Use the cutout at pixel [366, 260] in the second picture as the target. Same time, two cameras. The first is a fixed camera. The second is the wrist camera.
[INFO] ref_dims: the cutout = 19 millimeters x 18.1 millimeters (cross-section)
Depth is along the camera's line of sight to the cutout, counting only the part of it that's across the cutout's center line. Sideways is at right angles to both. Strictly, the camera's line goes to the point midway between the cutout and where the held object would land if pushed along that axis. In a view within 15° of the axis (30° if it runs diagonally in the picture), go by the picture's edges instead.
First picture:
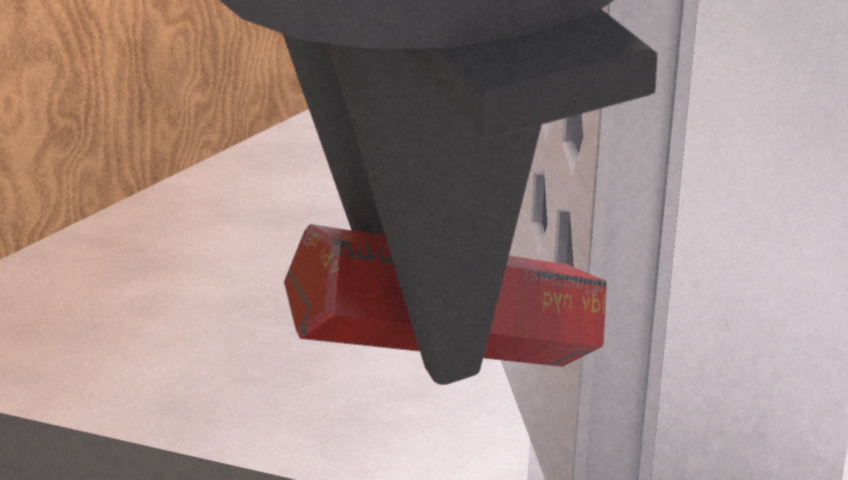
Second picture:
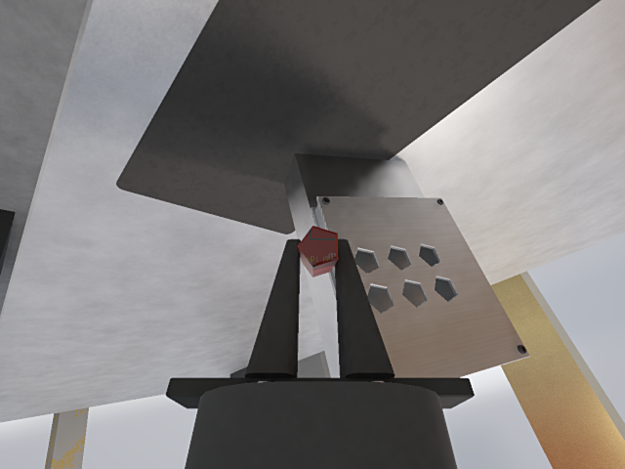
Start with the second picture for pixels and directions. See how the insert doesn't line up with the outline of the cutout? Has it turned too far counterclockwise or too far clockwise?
clockwise

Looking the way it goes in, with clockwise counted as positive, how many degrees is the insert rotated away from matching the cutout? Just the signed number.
+10.8

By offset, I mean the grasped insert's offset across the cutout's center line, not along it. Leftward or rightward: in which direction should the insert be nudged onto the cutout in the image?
Rightward

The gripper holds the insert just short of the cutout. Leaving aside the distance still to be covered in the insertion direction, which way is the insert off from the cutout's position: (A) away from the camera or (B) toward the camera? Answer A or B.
B

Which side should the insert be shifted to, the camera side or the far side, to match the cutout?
The far side, 31.1 mm.

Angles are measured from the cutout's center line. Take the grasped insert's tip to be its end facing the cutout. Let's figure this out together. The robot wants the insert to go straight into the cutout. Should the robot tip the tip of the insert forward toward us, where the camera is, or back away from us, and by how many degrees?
Forward toward us, 27.0 degrees.

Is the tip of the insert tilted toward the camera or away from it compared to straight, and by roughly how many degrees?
Away from the camera, 27.0°
